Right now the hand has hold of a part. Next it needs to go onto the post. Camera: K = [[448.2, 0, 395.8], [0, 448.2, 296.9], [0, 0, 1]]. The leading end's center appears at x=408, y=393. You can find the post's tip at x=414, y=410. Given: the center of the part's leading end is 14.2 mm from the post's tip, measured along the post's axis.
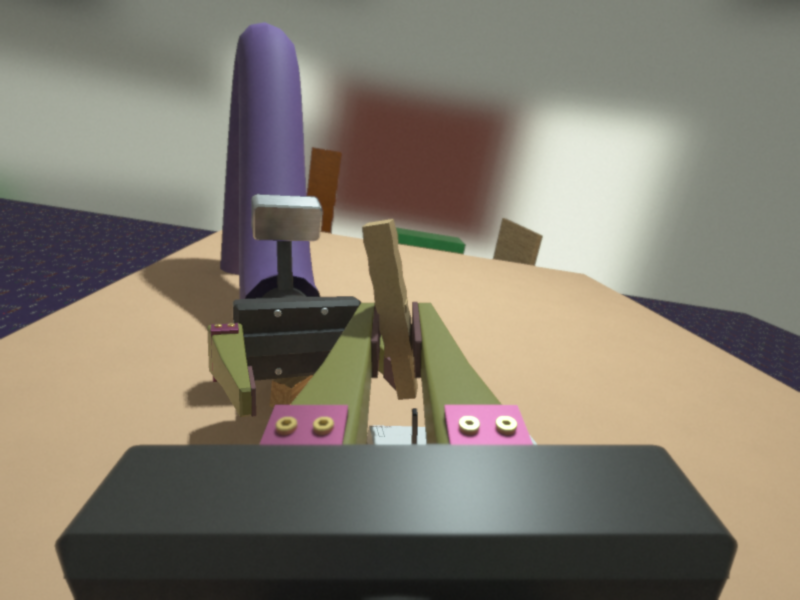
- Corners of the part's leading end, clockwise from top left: x=401, y=388, x=418, y=386, x=416, y=398, x=397, y=400
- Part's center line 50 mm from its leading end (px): x=387, y=278
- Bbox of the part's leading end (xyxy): [397, 386, 418, 400]
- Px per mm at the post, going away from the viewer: 1.2
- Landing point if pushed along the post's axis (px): x=408, y=423
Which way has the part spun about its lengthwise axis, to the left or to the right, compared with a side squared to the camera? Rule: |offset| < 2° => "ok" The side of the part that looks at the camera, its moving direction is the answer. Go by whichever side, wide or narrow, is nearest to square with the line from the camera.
Left
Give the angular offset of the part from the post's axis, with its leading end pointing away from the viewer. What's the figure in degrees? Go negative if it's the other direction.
-2
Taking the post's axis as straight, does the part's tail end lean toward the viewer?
No
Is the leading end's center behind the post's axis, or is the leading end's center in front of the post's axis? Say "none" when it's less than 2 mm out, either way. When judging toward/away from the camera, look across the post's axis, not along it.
In front
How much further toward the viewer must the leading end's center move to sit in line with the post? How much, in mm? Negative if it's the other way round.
-9.9
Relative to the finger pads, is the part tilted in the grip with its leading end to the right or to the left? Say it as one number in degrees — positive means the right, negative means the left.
10
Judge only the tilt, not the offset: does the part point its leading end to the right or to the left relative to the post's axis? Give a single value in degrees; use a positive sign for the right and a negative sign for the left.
10
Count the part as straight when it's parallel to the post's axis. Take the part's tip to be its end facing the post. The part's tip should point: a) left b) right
a
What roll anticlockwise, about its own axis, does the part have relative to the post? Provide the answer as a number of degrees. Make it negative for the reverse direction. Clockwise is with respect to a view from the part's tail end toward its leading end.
-8
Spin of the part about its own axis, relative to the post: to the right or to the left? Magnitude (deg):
Left, 8°
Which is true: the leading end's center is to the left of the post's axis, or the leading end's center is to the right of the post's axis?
Left
